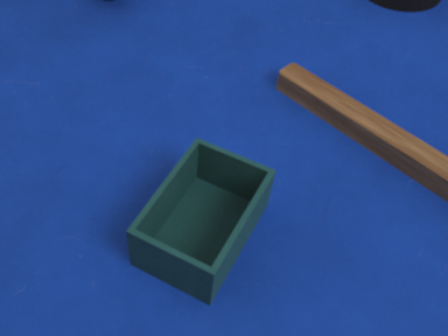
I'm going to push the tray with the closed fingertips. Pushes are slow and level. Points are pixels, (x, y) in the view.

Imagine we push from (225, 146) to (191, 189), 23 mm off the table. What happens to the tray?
It slides, and turns counterclockwise by about 25° (seen from above).
